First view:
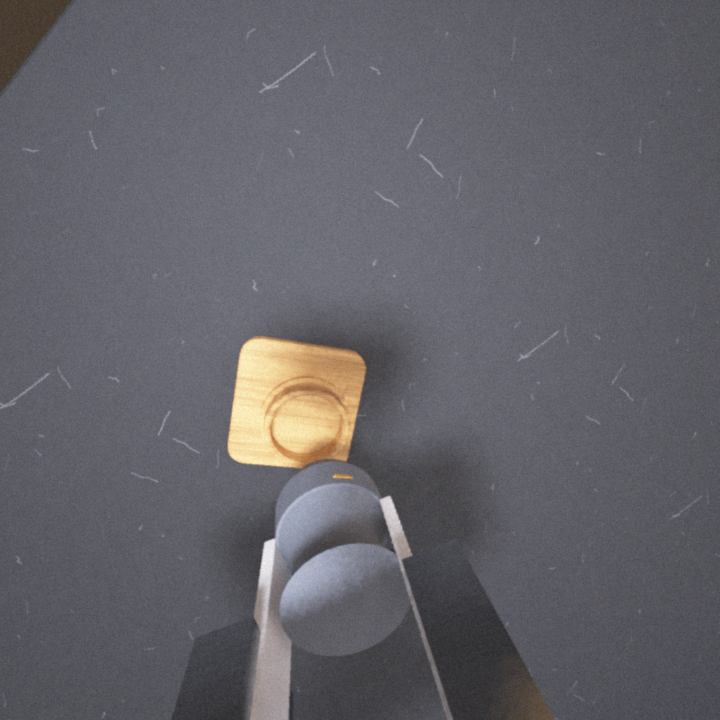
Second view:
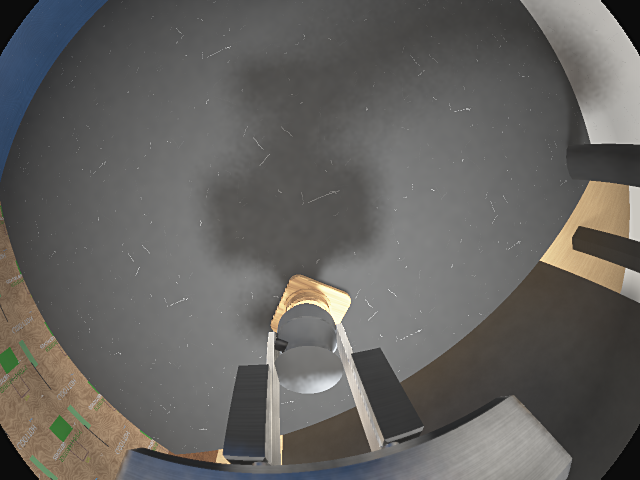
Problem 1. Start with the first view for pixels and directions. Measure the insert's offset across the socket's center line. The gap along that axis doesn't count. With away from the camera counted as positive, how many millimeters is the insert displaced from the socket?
13.4 mm

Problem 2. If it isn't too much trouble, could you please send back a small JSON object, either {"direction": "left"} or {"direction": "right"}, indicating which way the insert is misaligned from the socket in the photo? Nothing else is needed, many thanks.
{"direction": "right"}

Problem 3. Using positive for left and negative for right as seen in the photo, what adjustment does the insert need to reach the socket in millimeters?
+3.2 mm

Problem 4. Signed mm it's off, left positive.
-3.2 mm
